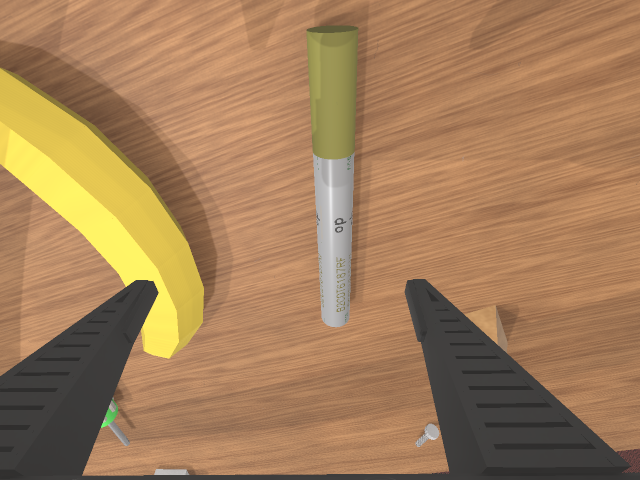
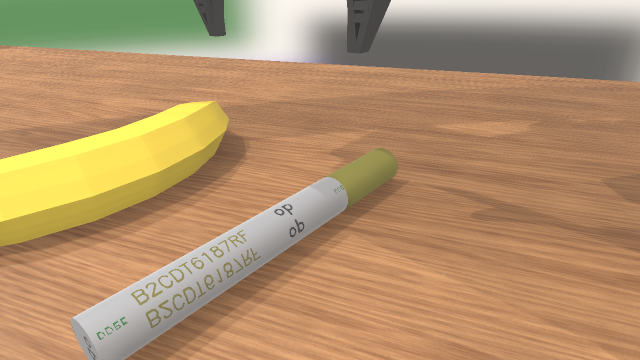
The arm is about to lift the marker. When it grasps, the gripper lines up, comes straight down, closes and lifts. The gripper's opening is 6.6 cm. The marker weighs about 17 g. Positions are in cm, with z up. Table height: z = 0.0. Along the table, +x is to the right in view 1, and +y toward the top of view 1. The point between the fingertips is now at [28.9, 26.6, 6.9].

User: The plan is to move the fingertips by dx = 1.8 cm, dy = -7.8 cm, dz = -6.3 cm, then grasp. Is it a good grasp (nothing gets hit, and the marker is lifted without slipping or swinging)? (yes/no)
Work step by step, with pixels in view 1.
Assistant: Open fingertips: [274, 300] and [393, 299]
Their height above the table: 0.6 cm
Way in: clear.
The fingers overlap it by 1.0 cm from their tips.
Width at the pads: 1.5 cm
Once gripped, the pads press on it head-on.
Weight: about 17 g
Center of mass: [334, 213], 5.9 cm horizontally from the middle of where it's gripped
The pads can hold that.
Answer: yes

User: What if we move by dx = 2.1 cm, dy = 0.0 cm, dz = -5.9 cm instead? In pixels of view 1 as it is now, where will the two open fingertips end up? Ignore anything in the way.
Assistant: [263, 178] and [427, 178]

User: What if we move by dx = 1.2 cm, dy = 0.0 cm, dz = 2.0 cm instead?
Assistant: [179, 353] and [480, 352]
